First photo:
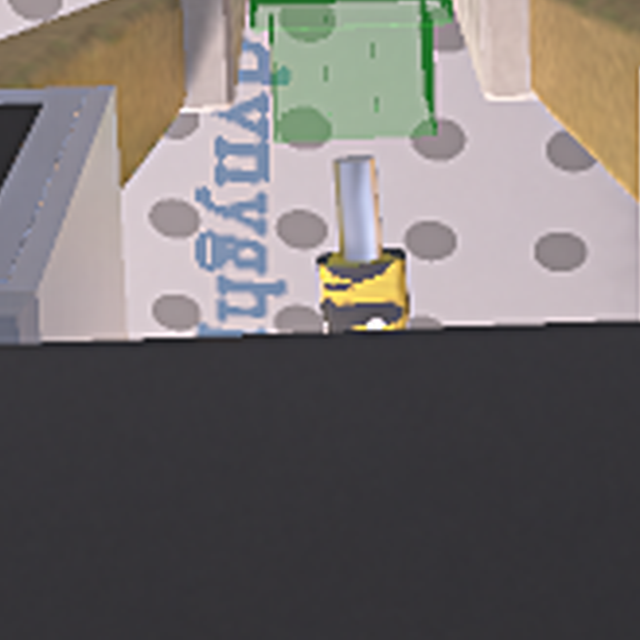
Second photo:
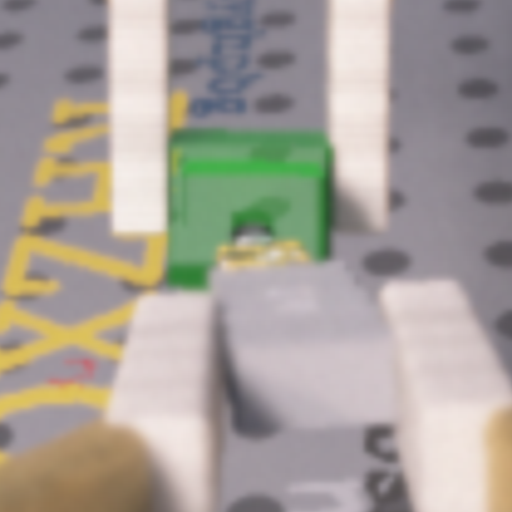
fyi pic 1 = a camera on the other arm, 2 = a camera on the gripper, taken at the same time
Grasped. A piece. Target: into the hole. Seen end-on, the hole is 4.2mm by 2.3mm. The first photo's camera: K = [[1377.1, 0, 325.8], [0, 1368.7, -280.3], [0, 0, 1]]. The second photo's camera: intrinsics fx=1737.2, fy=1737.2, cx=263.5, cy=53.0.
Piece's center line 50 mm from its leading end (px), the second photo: (309, 368)
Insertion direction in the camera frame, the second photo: [-0.03, -0.08, 1.00]
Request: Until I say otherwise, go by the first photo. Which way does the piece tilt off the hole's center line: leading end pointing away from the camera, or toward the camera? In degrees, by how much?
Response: Away, 1 degree
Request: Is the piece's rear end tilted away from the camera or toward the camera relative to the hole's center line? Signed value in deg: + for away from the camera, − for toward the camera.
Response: -1
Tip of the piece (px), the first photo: (353, 158)
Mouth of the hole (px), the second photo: (253, 236)
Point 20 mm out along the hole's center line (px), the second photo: (259, 279)
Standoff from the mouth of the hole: 3.8 mm
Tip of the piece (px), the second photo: (254, 243)
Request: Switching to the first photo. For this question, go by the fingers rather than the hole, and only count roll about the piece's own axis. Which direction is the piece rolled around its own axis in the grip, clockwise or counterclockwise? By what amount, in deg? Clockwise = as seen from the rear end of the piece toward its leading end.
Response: Unclear from this view: somewhere between 6 degrees clockwise and 25 degrees counterclockwise. I'd look again from closer, or from another side.
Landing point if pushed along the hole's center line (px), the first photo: (352, 116)
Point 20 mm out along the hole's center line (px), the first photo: (360, 337)
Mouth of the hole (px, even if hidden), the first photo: (352, 116)
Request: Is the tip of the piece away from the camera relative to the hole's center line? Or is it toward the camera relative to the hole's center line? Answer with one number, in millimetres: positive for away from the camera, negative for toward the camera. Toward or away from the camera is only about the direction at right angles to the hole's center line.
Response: 0.0
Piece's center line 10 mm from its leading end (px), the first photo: (362, 270)
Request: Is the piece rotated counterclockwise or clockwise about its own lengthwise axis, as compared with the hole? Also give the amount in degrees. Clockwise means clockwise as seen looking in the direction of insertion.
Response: Unclear from this view: somewhere between 22 degrees clockwise and 9 degrees counterclockwise. A closer look or another angle would help.
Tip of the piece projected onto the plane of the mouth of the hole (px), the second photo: (253, 236)
